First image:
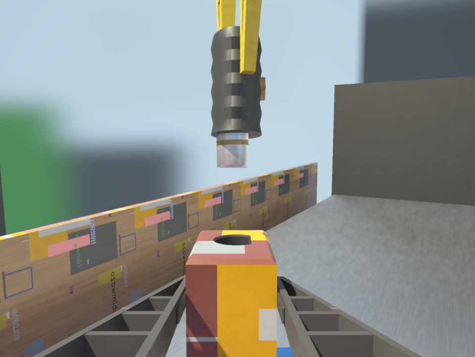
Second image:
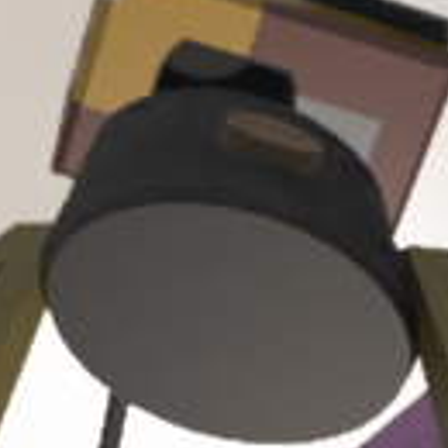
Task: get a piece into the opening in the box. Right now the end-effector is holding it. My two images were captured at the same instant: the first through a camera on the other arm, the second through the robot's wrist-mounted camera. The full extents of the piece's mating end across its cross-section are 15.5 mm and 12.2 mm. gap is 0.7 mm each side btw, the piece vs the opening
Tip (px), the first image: x=236, y=167
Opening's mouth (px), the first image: x=236, y=239
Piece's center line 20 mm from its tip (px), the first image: x=236, y=115
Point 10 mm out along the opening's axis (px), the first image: x=236, y=214
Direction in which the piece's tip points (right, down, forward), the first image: [0.00, 1.00, -0.01]
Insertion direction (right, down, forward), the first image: [0.00, 1.00, 0.08]
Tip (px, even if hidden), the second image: x=239, y=160
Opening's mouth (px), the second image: x=224, y=97
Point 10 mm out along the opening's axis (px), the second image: x=228, y=117
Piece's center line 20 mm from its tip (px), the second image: x=235, y=214
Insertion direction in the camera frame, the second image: [-0.04, -0.33, 0.94]
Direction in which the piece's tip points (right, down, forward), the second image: [0.04, -0.31, 0.95]
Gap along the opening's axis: 28.5 mm
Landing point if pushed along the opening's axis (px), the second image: x=224, y=97
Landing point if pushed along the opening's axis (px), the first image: x=236, y=239
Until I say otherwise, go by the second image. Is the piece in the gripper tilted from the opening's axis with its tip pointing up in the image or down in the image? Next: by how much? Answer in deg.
1° down
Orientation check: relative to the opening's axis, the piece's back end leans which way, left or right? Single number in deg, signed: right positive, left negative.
-5
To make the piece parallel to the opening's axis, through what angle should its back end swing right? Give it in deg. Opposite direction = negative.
5
